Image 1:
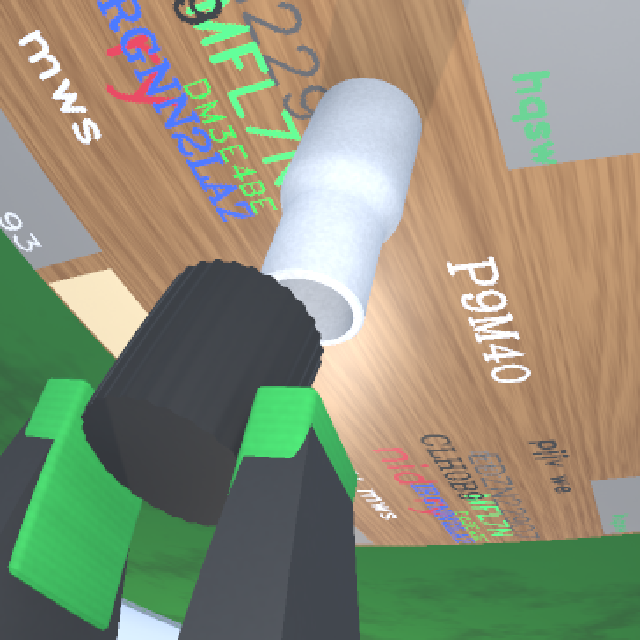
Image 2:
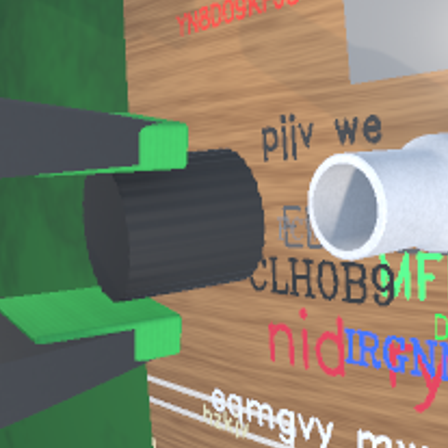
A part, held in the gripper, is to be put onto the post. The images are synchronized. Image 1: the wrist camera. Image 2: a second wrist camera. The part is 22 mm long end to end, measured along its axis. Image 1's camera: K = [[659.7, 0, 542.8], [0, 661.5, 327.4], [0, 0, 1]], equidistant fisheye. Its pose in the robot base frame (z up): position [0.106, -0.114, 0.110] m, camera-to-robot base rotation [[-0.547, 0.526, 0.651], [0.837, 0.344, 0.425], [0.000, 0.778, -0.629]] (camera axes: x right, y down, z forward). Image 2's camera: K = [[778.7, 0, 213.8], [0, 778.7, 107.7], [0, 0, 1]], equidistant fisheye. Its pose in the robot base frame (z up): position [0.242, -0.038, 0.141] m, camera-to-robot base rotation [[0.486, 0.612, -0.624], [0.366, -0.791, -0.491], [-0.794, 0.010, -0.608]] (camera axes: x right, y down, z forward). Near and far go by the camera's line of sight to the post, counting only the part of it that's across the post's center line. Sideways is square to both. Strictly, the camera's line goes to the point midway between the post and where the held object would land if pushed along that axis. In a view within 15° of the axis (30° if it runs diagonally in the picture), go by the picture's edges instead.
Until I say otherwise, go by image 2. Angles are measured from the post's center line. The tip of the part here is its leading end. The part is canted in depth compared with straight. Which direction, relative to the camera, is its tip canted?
Toward the camera
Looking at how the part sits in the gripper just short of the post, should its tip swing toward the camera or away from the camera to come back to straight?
Its tip should swing 11° away from the camera.
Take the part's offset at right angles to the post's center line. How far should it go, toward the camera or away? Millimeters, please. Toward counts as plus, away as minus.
+12.3 mm
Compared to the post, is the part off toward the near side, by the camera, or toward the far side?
Toward the far side, 12.3 mm.
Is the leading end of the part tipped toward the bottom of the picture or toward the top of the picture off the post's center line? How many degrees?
Up, 1°
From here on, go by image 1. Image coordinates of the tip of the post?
(307, 311)
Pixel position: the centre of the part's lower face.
(242, 331)
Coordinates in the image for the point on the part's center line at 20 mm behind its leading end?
(174, 455)
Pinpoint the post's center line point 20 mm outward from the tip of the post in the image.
(276, 427)
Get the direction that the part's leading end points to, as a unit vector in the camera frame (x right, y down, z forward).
[0.07, -0.65, 0.76]
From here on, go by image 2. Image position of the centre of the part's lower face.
(231, 214)
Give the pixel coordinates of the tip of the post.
(344, 207)
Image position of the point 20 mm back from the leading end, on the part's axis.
(115, 230)
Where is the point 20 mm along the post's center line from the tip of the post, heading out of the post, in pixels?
(249, 220)
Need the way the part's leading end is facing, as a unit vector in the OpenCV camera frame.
[0.89, -0.07, 0.45]
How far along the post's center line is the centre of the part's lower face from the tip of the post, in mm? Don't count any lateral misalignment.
13.6 mm
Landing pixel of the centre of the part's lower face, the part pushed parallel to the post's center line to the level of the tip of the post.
(292, 207)
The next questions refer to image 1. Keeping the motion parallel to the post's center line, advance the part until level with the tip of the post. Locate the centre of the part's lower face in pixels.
(270, 253)
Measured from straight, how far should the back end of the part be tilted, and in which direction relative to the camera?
7°, away from the camera
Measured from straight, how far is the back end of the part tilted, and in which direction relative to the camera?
7°, toward the camera
